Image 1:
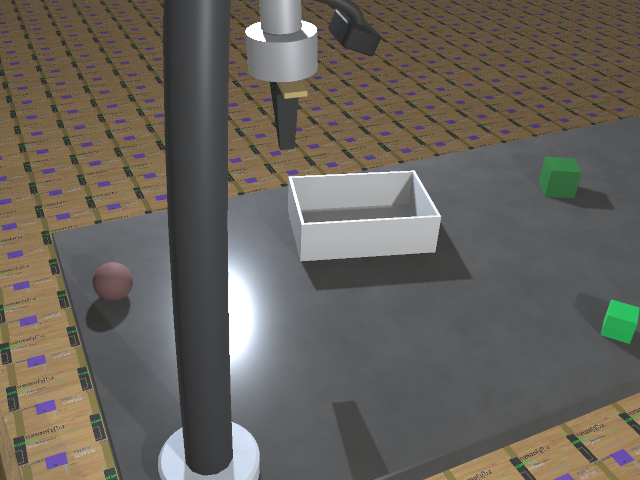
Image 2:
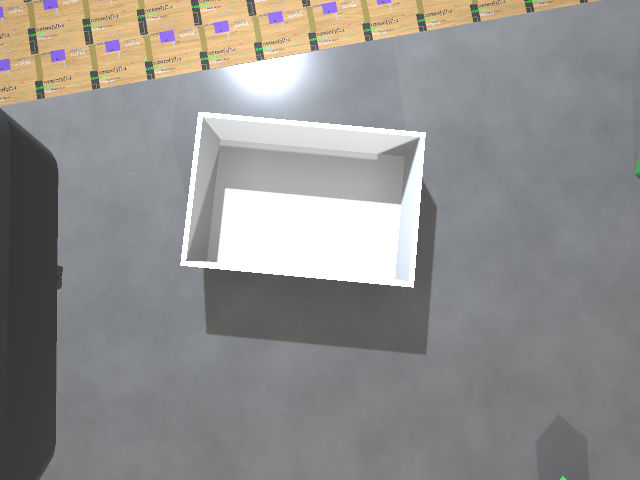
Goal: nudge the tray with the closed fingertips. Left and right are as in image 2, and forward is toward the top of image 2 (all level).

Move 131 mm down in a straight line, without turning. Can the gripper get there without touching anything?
Yes
